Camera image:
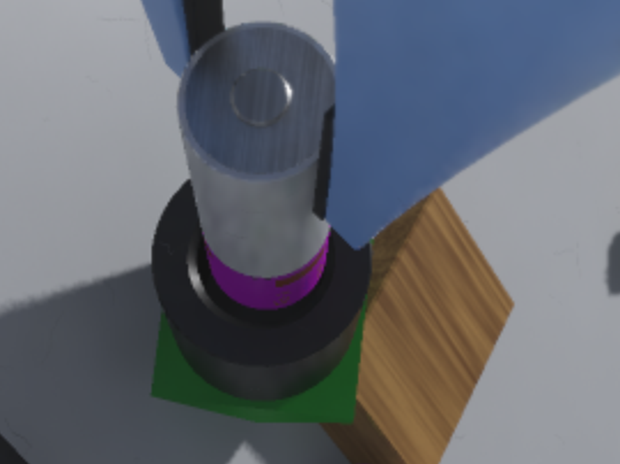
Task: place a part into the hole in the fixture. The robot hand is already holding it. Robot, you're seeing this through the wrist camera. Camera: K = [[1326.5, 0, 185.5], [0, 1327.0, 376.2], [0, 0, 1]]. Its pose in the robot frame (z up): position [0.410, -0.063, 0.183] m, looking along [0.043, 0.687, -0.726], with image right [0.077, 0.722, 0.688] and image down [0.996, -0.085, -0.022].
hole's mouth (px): (261, 257)
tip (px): (267, 252)
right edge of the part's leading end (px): (326, 251)
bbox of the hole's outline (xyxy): [196, 194, 326, 321]
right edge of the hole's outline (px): (326, 256)
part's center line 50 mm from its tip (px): (262, 146)
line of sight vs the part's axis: 15°
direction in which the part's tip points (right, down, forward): [0.07, 0.16, 0.98]
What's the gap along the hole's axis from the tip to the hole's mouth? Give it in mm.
Can't tell exactly from nearly end-on: roughly 0 to 14 mm. A side view would help.
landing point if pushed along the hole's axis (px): (267, 256)
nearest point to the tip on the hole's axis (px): (261, 253)
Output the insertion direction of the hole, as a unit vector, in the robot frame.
[0.20, 0.71, -0.67]
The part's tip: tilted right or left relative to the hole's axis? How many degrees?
0°
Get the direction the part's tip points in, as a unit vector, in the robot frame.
[0.21, 0.71, -0.67]
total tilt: 0°
